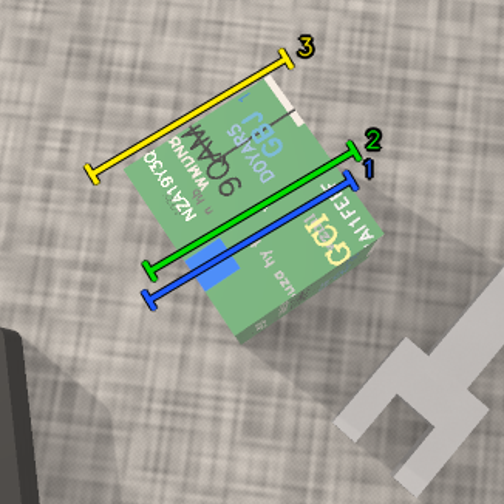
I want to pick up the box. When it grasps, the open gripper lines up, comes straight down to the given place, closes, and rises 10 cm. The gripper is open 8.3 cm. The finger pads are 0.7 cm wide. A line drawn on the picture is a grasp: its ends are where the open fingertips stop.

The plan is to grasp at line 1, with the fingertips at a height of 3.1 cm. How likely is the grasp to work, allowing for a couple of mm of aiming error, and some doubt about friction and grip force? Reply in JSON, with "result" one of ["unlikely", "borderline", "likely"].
{"result": "likely"}
